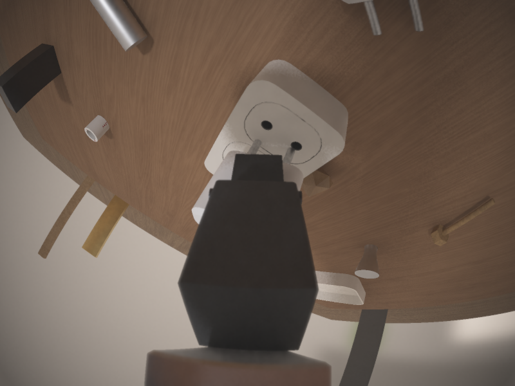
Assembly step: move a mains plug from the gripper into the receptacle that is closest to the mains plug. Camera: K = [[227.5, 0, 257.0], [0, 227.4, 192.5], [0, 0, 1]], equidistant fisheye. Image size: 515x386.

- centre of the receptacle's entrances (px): (281, 135)
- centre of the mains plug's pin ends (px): (274, 145)
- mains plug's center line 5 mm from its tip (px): (271, 151)
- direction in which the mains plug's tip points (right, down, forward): [0.35, -0.75, 0.56]
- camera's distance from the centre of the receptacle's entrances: 11.9 cm

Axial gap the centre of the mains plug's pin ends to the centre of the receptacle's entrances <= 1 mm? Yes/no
yes
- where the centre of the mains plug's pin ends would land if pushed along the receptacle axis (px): (274, 145)
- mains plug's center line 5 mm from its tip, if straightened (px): (271, 151)

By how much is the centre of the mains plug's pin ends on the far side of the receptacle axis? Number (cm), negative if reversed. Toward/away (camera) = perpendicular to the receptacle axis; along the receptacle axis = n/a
0.88

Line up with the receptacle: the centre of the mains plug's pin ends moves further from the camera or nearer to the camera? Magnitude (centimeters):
nearer, 0.88 cm

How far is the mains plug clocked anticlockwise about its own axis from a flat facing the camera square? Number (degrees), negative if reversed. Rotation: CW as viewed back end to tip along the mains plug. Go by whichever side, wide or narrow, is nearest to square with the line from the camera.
16.2

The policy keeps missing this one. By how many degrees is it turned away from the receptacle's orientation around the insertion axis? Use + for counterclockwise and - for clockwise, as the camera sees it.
29.2°
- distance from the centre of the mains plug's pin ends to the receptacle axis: 0.89 cm
